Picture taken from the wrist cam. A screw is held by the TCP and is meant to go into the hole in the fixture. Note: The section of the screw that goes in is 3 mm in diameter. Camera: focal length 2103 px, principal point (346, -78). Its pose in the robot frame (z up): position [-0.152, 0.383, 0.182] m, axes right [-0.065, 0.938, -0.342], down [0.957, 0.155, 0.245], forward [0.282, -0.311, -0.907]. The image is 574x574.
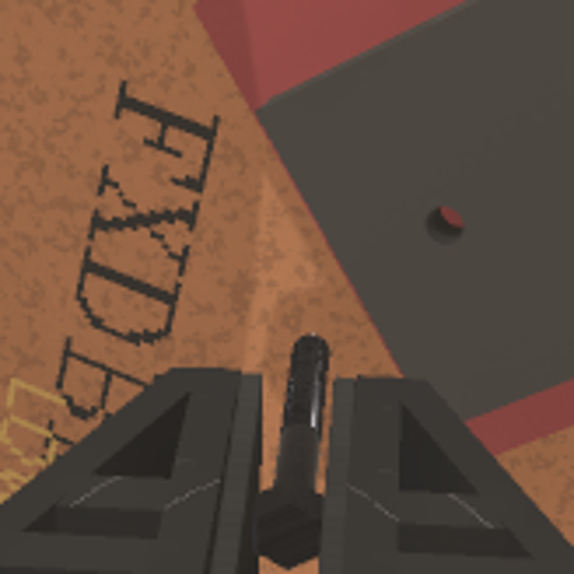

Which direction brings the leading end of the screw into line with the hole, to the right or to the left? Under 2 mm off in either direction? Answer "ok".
right

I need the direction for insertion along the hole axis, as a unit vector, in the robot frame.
[0.00, 0.00, -1.00]

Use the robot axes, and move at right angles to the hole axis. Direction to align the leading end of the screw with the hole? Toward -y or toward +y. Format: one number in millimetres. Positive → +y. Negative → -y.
3.1

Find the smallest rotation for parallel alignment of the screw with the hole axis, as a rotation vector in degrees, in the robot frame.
[18, 2, 0]

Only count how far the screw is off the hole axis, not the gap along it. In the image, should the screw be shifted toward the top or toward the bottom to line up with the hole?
Toward the top

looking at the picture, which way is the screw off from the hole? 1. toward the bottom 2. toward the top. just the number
1

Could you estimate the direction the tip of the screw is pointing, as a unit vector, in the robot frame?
[0.04, -0.30, -0.95]

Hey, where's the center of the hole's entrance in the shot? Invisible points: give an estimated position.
(444, 225)

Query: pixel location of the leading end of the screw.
(311, 350)

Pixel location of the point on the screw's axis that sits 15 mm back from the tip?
(299, 445)

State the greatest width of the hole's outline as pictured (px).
41 px

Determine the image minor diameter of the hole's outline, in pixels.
35 px

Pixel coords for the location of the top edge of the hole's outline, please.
(444, 207)

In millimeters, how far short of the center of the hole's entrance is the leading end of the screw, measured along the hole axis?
24.0 mm

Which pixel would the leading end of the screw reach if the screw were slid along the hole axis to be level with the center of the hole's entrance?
(409, 232)

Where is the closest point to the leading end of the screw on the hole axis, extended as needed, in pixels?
(350, 344)
